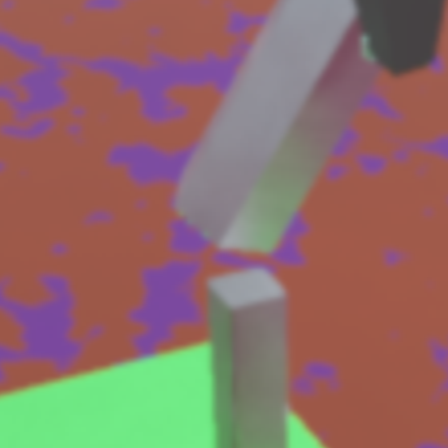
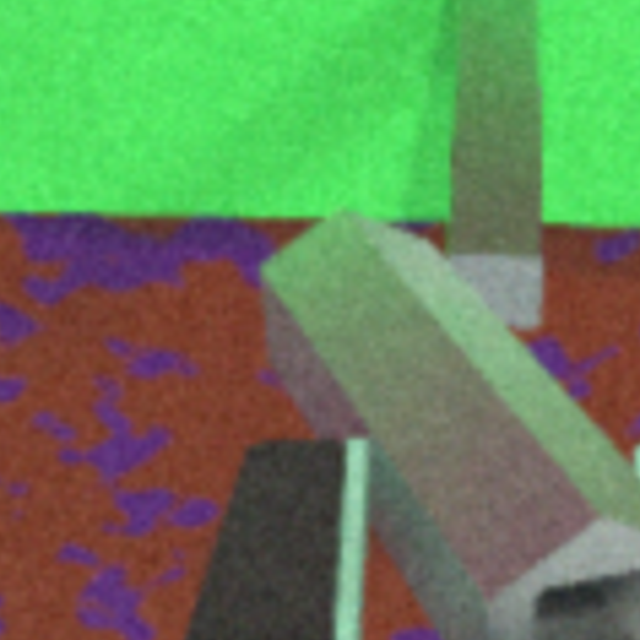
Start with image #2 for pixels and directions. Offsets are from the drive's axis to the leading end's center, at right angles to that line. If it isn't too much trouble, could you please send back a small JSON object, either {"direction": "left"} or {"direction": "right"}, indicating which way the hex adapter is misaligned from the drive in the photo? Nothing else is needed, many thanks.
{"direction": "left"}

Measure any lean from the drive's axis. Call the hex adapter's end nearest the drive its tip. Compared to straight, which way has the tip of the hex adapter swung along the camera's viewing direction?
Away from the camera

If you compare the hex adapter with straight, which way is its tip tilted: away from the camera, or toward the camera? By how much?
Away from the camera, 21.8 degrees

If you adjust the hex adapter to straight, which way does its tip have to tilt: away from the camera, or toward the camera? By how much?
Toward the camera, 21.8 degrees

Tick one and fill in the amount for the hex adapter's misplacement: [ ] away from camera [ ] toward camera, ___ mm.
Toward camera, 2 mm

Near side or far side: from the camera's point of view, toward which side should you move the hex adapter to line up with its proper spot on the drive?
Far side

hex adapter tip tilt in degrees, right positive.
-18.1

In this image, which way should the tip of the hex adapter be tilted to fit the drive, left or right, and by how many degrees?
Right, 18.1 degrees

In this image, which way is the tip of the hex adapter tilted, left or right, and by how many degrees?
Left, 18.1 degrees
